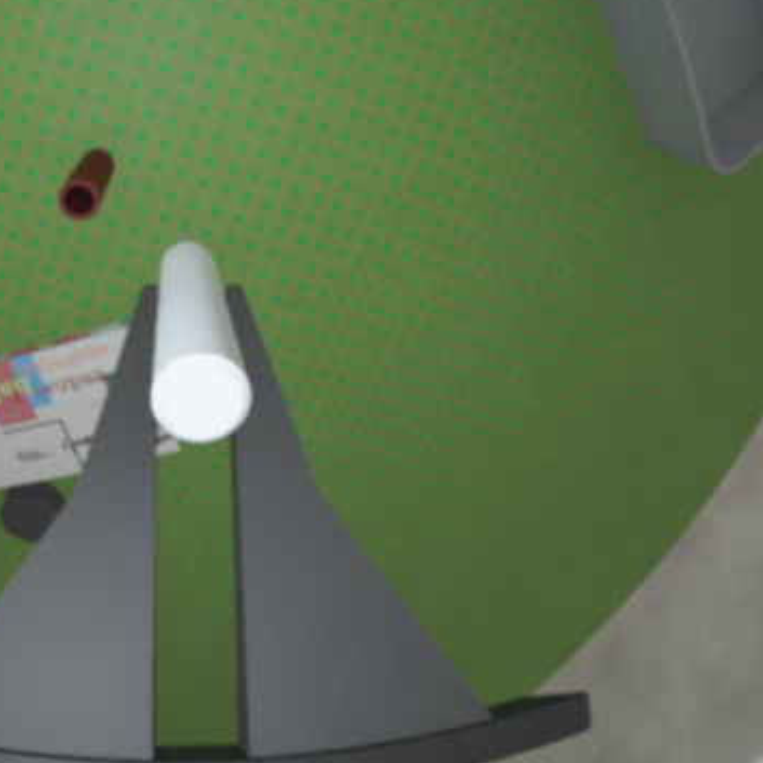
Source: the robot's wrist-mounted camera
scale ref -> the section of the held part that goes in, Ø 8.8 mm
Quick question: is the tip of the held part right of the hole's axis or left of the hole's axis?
Right

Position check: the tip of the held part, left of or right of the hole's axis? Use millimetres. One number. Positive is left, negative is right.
-31.0

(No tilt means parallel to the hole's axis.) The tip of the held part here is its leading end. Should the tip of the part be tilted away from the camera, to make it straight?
No

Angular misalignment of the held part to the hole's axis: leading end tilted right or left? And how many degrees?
2° right

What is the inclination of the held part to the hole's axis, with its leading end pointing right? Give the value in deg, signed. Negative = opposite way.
2

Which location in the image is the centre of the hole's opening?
[78, 200]

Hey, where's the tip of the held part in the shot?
[184, 234]

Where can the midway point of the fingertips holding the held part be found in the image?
[191, 294]

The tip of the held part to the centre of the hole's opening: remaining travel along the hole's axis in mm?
9.4 mm

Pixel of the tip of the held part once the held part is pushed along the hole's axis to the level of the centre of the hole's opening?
[183, 223]

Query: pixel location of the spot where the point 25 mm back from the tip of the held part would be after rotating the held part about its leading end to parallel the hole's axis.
[186, 267]
